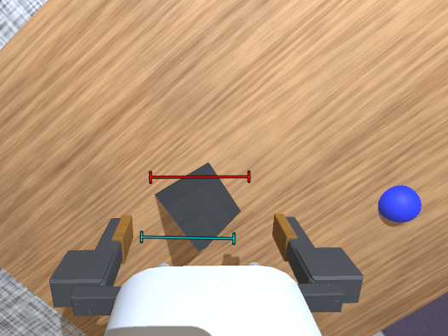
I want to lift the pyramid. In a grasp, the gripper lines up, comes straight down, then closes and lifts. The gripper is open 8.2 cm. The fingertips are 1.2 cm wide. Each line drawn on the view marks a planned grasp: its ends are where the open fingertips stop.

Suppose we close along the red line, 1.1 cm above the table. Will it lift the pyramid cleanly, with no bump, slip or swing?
No
